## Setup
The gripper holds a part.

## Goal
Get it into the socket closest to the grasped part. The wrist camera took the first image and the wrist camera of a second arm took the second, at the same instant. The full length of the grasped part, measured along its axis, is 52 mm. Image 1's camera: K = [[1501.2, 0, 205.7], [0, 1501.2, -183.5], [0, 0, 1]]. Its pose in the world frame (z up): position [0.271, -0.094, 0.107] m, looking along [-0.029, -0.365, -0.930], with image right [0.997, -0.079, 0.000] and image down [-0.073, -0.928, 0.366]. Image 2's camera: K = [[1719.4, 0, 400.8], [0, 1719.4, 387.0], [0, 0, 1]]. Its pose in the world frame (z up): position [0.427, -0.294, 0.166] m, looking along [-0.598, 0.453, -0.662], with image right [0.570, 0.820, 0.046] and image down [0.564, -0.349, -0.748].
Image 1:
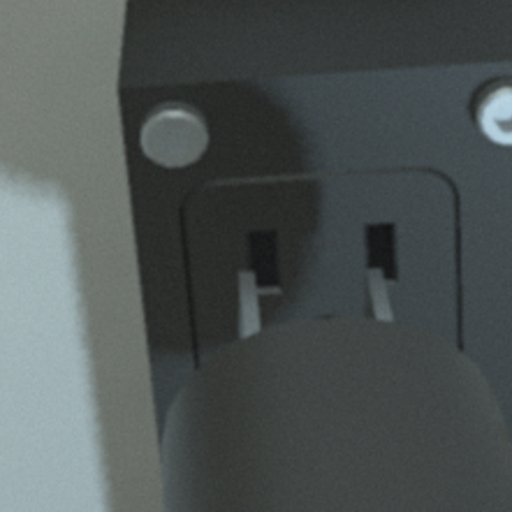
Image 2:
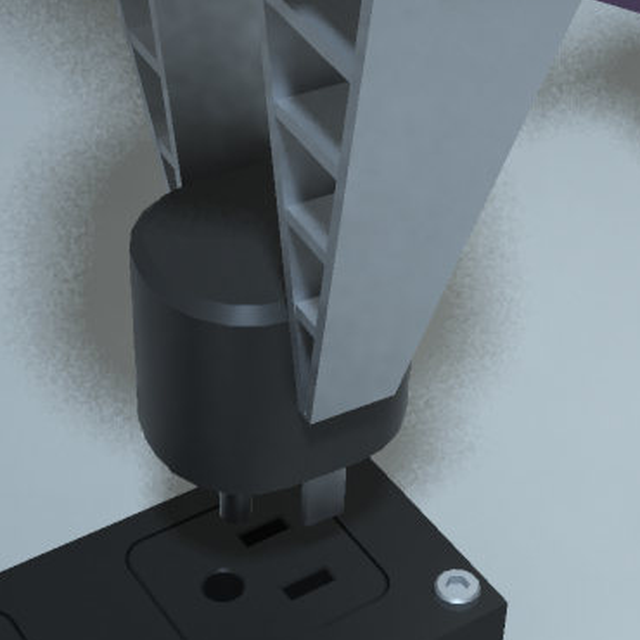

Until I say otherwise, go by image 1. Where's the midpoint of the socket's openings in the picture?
x=324, y=297
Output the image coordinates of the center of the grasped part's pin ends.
x=307, y=334
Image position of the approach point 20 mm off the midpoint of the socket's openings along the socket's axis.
x=339, y=434
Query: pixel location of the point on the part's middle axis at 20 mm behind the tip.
x=330, y=487
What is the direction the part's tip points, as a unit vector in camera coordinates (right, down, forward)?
[-0.04, -0.37, 0.93]
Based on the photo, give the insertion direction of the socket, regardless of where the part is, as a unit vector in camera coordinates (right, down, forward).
[0.00, -0.37, 0.93]
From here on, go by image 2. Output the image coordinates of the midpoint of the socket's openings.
x=256, y=569
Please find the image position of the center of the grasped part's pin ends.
x=271, y=501
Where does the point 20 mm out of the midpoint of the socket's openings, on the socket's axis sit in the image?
x=255, y=474
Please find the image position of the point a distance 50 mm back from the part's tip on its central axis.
x=277, y=236
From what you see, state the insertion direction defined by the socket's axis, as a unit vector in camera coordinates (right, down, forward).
[-0.05, 0.75, 0.66]
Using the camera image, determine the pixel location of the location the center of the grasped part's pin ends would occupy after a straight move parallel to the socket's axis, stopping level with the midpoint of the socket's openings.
x=271, y=549
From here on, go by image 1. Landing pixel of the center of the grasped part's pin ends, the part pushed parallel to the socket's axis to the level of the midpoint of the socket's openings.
x=301, y=268
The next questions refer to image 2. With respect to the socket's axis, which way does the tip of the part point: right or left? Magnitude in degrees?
Left, 1°
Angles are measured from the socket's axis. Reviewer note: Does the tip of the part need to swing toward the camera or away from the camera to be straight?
The tip needs to swing 2° toward the camera.
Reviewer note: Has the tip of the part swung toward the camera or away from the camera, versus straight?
The tip has swung 2° away from the camera.
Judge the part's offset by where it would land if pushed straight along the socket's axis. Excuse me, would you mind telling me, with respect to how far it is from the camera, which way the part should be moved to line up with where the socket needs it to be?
Nearer the camera
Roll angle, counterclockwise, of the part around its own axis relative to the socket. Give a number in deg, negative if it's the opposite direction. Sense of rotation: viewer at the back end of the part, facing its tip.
-5
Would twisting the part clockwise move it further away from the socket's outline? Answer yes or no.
Yes
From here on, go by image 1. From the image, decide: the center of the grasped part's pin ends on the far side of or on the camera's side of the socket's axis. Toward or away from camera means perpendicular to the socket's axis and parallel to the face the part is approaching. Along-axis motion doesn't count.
Camera's side
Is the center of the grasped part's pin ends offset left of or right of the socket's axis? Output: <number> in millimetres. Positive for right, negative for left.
-2.2
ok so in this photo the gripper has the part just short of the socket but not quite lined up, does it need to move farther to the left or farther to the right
farther to the right
